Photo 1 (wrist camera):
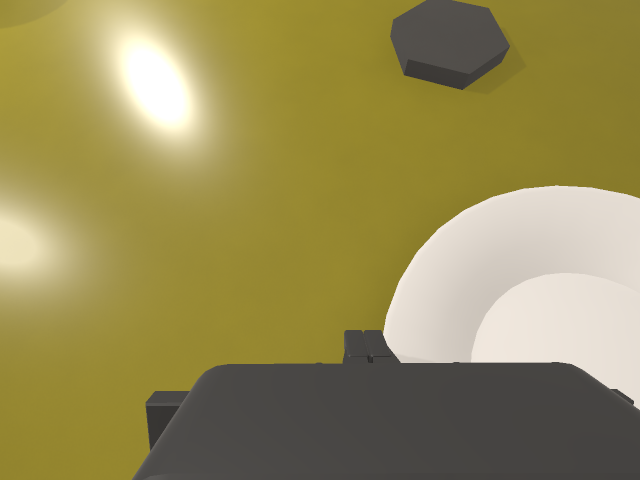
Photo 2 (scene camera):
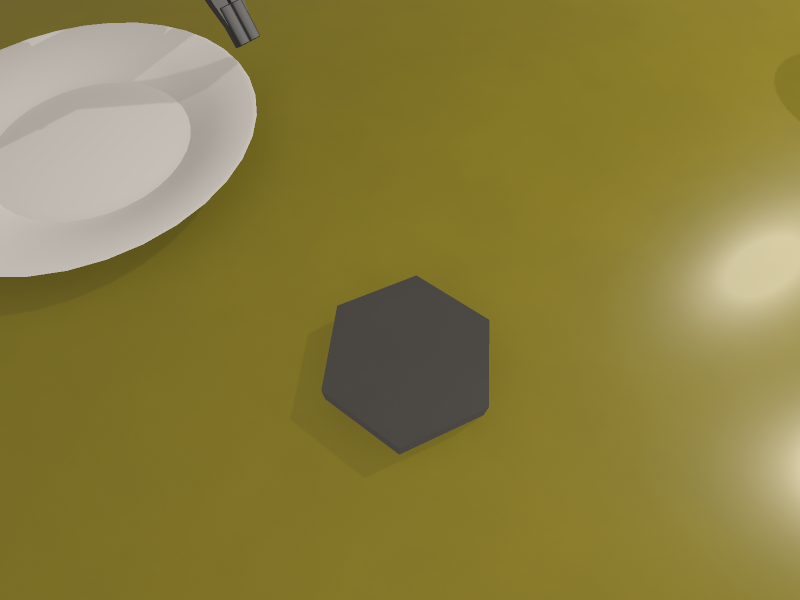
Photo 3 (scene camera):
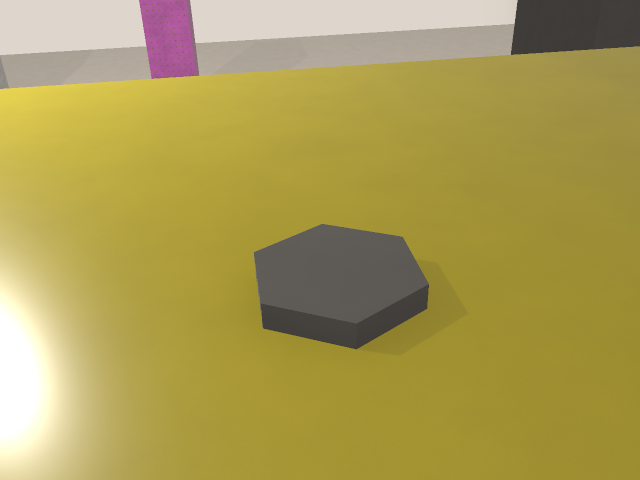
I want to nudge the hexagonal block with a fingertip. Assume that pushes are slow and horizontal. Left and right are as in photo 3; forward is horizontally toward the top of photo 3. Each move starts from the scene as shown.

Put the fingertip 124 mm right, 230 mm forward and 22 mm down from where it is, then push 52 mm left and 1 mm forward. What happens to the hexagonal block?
It slides, and turns counterclockwise by about 30° (seen from above).

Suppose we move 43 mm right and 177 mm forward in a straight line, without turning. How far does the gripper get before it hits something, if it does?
All the way

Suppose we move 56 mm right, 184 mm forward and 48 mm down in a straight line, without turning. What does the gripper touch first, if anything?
The table
